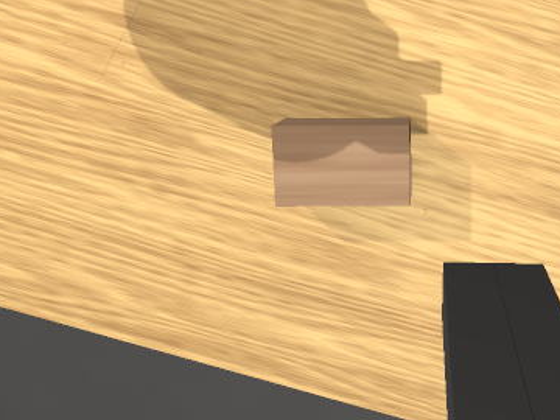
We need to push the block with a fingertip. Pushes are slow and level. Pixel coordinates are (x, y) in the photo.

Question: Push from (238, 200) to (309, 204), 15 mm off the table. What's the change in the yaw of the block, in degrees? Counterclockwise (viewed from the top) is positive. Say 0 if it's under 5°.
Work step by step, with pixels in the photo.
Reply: In the photo, it goes mostly right.
The center of mass is at (345, 160).
The push's line passes below the center of mass.
Pushing right, below the center of mass, turns it counterclockwise.
Answer: 20
